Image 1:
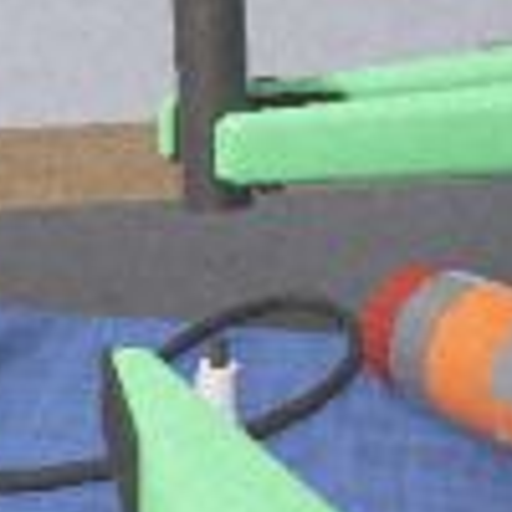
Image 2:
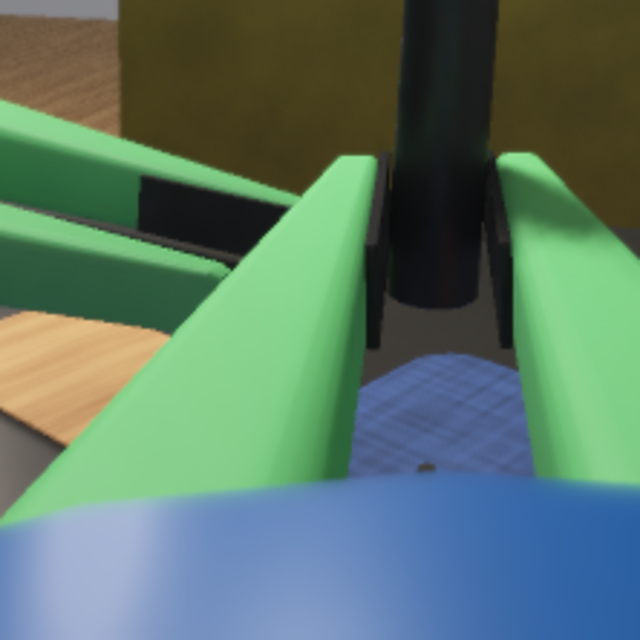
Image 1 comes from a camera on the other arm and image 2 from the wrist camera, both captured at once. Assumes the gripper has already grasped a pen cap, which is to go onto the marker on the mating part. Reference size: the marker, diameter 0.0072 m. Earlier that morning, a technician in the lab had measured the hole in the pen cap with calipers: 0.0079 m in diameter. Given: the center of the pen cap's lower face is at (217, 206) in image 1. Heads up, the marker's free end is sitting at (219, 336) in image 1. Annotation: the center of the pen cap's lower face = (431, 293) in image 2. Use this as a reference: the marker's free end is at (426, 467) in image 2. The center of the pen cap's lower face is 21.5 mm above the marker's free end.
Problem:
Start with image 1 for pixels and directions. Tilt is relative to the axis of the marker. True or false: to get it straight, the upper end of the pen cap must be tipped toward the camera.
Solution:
True
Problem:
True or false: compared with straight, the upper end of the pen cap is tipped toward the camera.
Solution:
False
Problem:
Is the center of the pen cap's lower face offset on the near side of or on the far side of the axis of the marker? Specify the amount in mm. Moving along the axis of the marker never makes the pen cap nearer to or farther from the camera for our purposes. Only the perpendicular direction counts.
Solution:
Far side, 0.2 mm
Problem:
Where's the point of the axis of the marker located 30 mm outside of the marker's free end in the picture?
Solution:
(219, 153)
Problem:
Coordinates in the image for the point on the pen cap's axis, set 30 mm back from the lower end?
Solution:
(209, 15)
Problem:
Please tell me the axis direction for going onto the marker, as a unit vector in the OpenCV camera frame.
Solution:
[0.03, 0.98, 0.18]
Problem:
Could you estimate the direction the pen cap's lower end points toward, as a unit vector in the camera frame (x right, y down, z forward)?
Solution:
[0.07, 0.99, 0.14]
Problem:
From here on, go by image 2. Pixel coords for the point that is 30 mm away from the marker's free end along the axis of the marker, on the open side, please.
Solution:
(429, 223)
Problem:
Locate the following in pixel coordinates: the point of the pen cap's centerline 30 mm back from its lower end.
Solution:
(448, 41)
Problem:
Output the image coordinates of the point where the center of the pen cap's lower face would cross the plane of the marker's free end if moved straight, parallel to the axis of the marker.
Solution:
(429, 467)
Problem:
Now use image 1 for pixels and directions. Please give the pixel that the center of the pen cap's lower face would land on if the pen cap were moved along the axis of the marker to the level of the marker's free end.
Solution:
(217, 335)
